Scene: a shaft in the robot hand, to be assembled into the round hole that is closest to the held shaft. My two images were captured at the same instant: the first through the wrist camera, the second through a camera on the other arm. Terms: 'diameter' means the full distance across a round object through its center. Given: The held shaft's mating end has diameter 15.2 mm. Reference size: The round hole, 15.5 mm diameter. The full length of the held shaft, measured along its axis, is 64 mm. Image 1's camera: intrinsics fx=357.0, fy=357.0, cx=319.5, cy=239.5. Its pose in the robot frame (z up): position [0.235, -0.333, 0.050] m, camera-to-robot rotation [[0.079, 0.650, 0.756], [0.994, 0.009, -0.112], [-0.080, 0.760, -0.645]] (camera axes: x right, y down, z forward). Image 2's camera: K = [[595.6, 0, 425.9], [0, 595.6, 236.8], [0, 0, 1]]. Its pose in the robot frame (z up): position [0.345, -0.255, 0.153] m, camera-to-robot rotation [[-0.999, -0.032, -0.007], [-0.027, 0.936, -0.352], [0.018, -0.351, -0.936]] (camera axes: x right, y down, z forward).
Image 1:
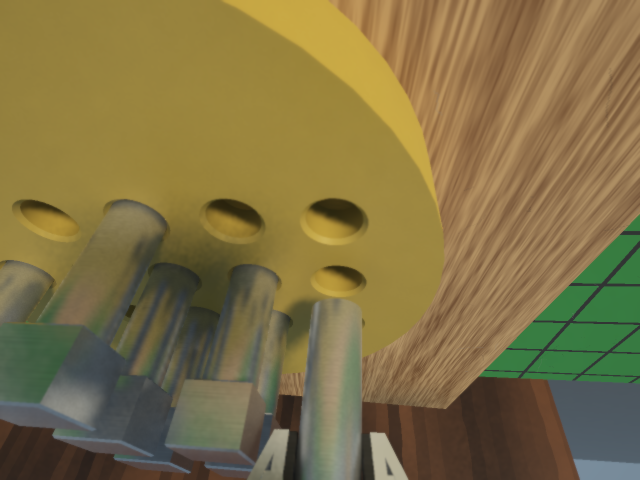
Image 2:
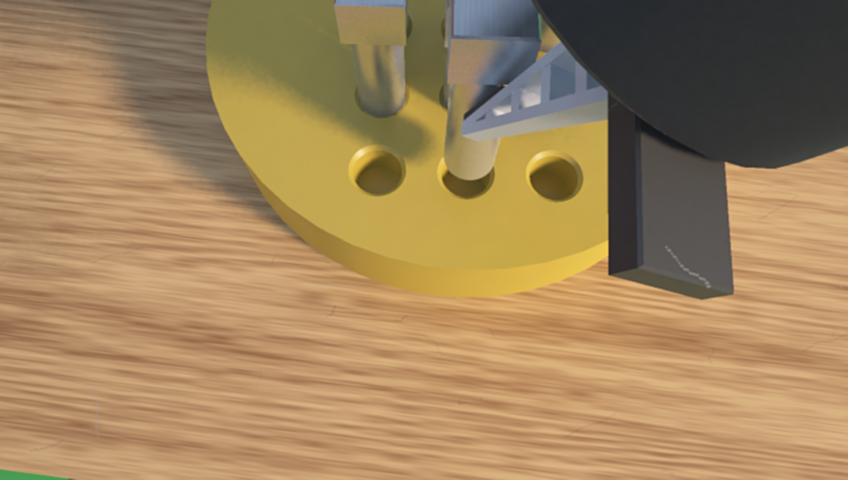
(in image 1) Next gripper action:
It's lined up and straight, so guide it straight in.
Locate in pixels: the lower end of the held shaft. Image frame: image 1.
(336, 311)
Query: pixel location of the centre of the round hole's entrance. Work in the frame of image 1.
(338, 282)
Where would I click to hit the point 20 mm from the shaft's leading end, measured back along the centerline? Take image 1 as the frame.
(333, 377)
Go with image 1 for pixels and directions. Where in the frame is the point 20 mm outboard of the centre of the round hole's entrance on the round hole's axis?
(335, 340)
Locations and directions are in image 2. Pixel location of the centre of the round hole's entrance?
(466, 172)
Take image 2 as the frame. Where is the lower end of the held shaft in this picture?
(469, 156)
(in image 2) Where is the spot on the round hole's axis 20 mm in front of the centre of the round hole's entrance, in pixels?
(471, 140)
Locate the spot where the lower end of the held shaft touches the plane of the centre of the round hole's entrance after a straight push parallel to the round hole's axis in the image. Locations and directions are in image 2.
(466, 173)
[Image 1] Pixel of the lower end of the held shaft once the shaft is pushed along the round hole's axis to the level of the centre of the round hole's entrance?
(338, 282)
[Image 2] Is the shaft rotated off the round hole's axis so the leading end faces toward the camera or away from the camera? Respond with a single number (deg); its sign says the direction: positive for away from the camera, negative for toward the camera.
0
